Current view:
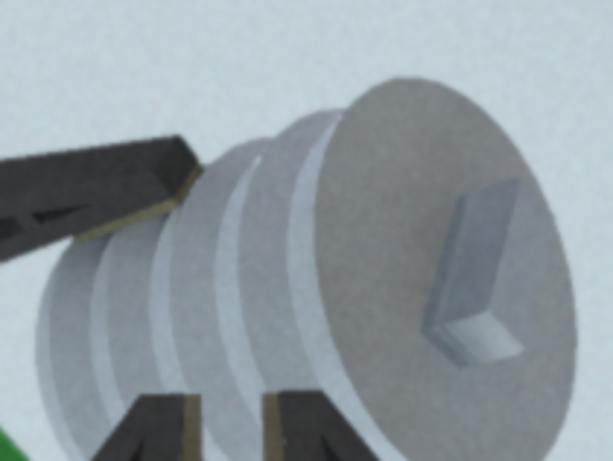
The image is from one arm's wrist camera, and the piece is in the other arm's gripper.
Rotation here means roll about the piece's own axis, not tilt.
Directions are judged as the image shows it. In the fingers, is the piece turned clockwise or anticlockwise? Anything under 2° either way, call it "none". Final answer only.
Anticlockwise

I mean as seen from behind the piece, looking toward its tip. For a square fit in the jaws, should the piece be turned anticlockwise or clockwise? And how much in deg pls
11° anticlockwise

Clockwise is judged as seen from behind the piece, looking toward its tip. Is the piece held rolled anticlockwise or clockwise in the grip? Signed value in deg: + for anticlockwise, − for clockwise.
-11

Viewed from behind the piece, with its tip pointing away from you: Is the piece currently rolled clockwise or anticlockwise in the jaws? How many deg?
11° clockwise
